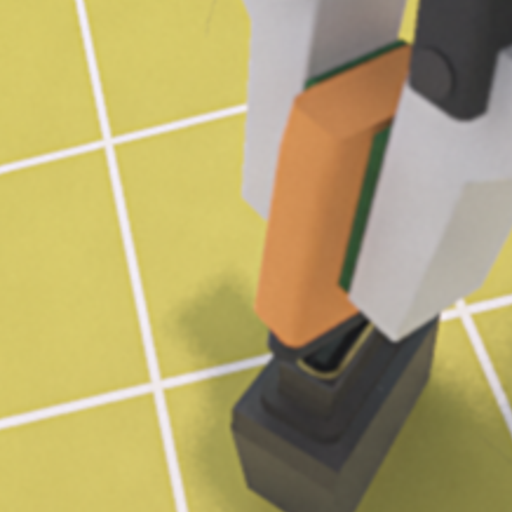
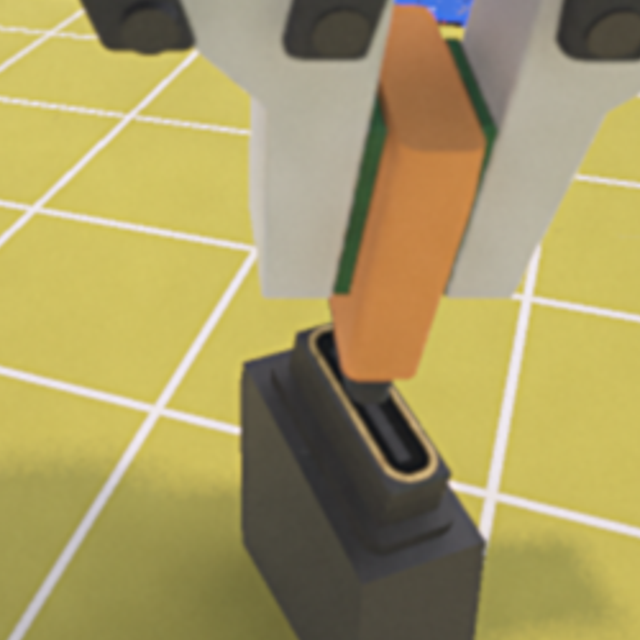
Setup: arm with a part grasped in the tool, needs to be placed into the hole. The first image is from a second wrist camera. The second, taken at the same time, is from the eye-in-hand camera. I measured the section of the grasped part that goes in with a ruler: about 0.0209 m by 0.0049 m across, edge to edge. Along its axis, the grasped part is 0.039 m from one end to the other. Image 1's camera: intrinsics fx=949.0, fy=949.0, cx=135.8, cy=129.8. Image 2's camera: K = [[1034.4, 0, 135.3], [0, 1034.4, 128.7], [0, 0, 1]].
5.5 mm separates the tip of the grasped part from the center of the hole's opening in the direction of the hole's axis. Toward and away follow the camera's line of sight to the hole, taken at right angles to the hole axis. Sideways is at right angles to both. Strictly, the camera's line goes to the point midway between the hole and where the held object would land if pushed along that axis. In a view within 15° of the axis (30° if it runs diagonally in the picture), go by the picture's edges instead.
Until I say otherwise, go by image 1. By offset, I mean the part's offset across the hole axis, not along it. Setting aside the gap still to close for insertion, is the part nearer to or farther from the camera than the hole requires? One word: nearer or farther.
nearer
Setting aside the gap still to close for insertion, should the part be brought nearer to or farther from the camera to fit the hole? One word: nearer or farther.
farther
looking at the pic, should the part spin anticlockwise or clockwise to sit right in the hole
anticlockwise
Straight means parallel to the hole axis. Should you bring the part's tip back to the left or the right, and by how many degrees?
The right, 2°
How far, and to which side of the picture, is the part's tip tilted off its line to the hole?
2° to the left
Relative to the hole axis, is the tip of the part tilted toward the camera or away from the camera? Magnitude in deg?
toward, 1 deg
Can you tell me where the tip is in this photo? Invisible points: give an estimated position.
[334, 318]
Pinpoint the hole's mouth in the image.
[350, 316]
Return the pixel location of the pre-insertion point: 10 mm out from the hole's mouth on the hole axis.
[360, 268]
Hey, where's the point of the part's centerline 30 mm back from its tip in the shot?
[377, 146]
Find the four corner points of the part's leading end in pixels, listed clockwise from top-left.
[259, 342], [378, 272], [405, 296], [285, 369]
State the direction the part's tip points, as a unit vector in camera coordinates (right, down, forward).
[-0.02, 0.75, 0.66]
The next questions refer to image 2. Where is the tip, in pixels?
[353, 330]
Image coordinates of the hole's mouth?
[369, 397]
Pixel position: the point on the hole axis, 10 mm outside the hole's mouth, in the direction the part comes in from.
[385, 343]
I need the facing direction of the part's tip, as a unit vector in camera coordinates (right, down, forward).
[-0.02, 0.75, 0.66]
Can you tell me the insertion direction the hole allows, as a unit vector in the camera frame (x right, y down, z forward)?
[-0.03, 0.77, 0.64]
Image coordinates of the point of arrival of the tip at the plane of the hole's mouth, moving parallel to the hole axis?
[346, 359]
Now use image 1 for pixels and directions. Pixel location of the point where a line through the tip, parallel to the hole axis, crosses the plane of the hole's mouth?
[329, 344]
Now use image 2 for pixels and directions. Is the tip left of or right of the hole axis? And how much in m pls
left, 0.004 m
